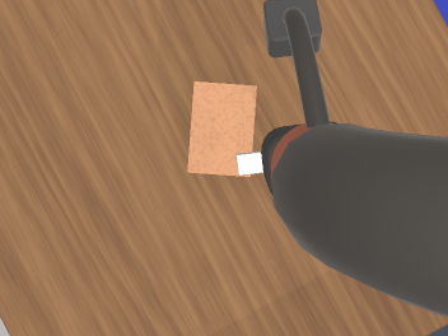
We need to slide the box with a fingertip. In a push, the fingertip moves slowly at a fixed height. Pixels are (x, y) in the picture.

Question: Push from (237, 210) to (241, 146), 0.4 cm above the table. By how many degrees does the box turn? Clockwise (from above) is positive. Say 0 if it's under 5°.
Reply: -22
